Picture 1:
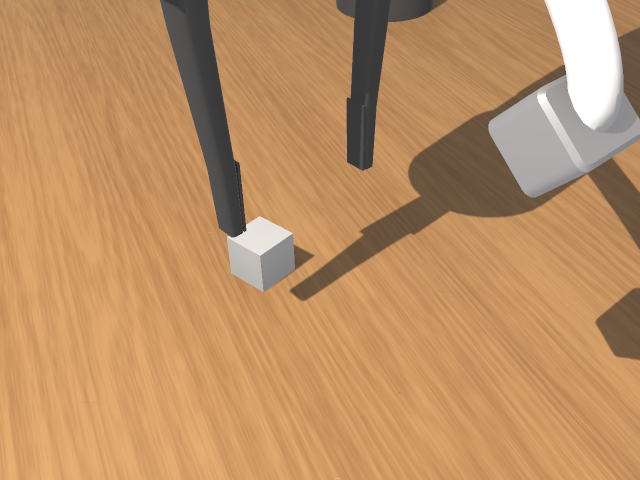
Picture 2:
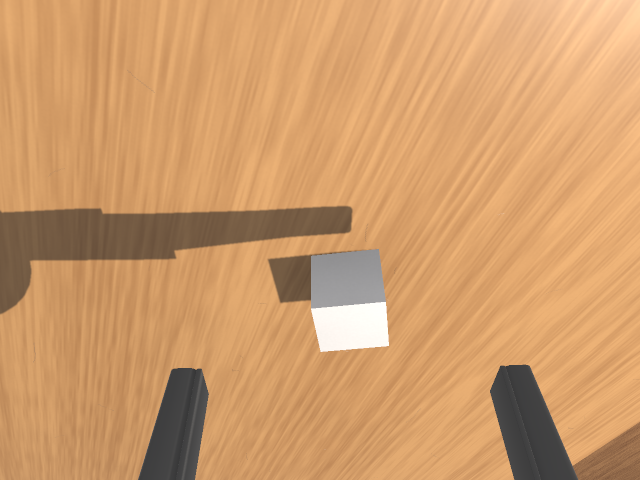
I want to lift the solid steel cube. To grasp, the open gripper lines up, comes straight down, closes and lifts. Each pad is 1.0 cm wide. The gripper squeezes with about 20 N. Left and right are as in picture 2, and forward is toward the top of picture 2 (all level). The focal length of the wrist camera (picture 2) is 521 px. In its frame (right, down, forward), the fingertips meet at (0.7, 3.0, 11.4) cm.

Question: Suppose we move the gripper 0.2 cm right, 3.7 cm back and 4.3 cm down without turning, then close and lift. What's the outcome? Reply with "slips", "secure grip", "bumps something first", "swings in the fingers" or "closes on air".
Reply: secure grip

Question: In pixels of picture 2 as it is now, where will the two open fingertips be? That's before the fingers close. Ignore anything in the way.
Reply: (248, 325) and (441, 323)

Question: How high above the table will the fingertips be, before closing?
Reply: 1.3 cm

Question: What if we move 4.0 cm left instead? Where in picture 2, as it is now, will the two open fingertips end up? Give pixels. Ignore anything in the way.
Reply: (20, 382) and (310, 379)

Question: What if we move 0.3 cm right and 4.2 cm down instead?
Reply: (238, 247) and (465, 245)
